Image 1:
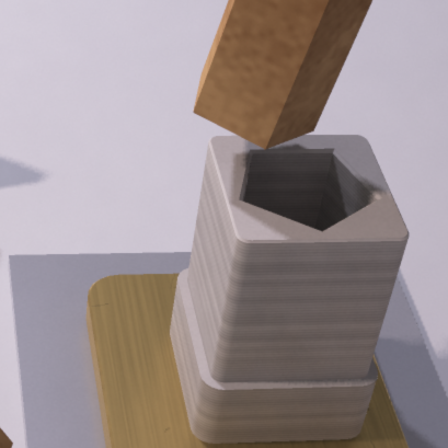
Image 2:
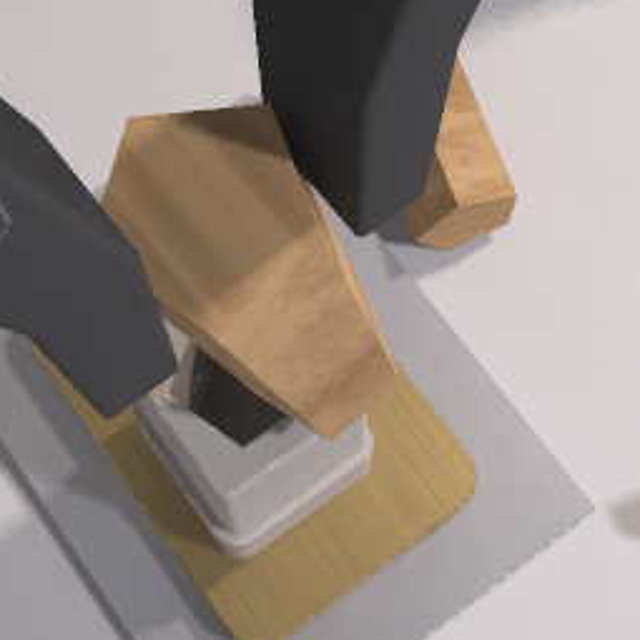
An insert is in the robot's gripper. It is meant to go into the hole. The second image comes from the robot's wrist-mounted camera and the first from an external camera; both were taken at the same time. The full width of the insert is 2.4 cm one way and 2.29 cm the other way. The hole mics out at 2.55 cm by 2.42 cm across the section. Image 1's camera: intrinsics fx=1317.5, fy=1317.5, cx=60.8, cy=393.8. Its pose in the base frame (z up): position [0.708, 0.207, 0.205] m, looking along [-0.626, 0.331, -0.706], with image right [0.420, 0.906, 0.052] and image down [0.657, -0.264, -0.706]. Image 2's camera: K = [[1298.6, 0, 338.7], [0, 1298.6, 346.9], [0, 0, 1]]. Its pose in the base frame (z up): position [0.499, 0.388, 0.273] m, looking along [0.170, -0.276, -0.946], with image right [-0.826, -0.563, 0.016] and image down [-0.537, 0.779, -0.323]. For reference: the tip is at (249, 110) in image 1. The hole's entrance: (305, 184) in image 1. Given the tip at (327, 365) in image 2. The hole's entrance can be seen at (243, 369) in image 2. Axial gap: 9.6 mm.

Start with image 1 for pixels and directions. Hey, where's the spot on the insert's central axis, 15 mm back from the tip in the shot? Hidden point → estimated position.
(278, 38)
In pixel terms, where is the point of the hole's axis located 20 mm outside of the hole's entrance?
(326, 91)
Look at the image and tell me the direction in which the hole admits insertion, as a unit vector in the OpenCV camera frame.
[-0.05, 0.71, 0.71]
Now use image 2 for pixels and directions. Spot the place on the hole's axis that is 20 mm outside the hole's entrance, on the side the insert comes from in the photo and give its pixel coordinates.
(236, 330)
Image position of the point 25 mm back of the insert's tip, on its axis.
(301, 332)
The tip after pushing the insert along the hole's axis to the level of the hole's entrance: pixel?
(326, 382)
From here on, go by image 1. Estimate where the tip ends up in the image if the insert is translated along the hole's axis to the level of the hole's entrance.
(241, 153)
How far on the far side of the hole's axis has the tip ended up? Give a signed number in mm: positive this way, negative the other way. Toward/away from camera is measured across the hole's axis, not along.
7
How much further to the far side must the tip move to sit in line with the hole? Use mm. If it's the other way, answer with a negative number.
-7
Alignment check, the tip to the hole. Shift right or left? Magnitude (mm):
Right, 13 mm
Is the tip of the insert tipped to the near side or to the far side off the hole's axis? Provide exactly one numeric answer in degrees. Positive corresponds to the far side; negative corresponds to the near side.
-4
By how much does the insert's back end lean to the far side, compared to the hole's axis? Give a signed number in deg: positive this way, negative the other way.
4
